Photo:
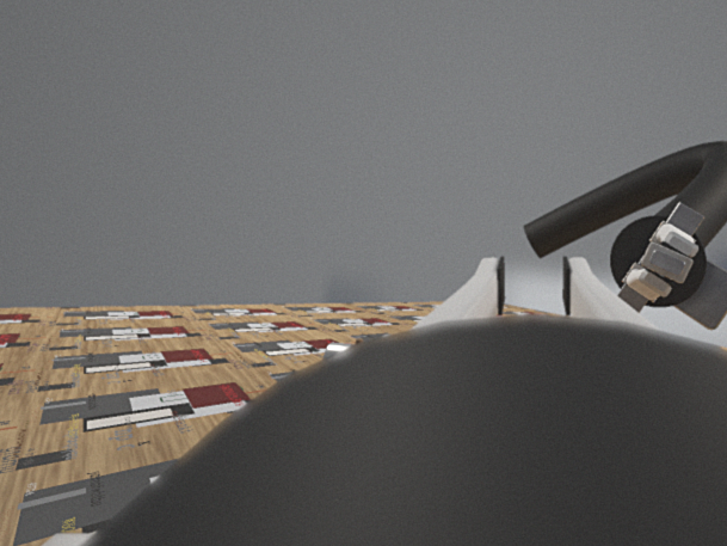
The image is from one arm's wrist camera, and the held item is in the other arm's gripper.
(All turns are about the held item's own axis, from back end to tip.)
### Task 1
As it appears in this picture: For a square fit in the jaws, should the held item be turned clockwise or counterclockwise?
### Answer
clockwise

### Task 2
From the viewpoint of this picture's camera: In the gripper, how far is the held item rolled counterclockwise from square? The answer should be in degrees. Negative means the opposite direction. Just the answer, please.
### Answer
8.4

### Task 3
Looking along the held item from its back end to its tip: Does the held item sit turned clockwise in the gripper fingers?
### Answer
yes

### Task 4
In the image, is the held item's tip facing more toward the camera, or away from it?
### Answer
toward
